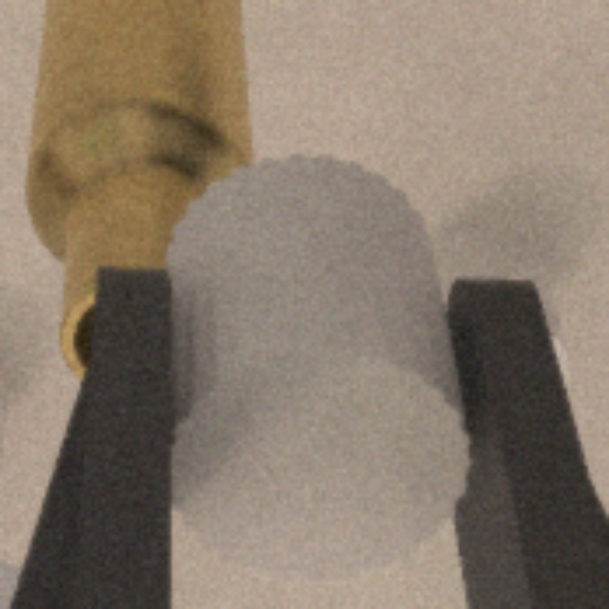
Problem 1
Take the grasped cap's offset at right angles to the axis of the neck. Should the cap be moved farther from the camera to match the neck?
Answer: Yes
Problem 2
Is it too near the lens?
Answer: Yes
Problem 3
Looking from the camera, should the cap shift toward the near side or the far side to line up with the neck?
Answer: Far side
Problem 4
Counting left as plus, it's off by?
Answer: -11.7 mm
